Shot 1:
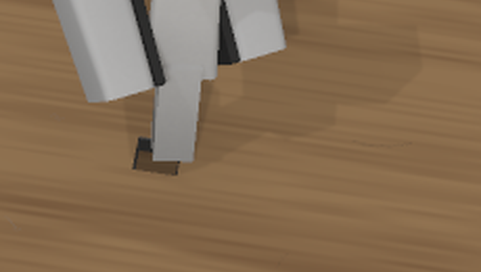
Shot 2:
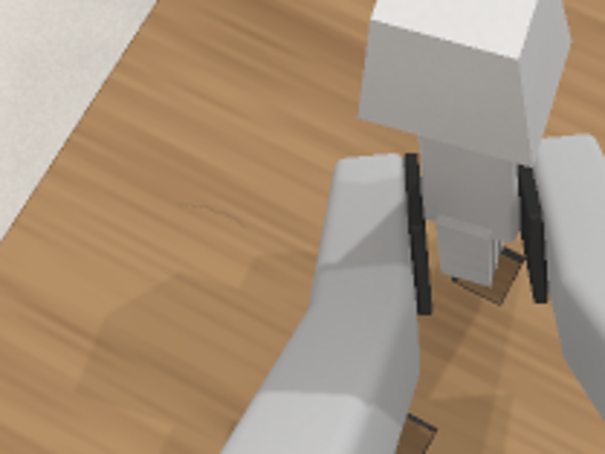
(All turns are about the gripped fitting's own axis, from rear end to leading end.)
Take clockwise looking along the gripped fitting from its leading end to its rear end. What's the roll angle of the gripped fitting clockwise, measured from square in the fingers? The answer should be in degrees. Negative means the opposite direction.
-23
